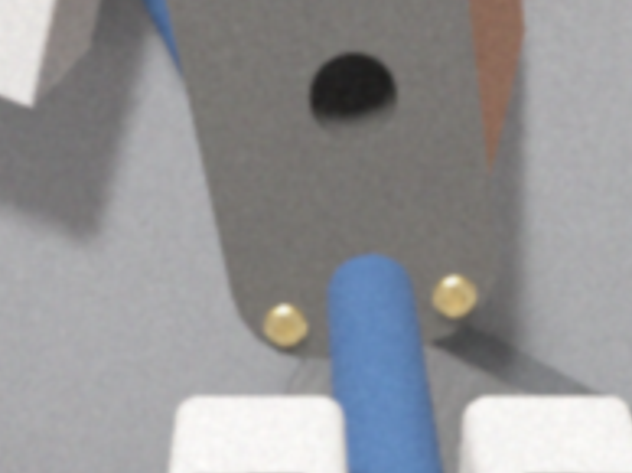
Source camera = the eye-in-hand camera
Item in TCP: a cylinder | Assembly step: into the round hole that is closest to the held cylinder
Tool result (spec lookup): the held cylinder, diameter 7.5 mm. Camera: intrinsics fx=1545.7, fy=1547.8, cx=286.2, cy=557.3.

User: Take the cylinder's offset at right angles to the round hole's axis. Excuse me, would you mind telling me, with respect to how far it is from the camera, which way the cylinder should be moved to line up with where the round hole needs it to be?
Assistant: Nearer the camera
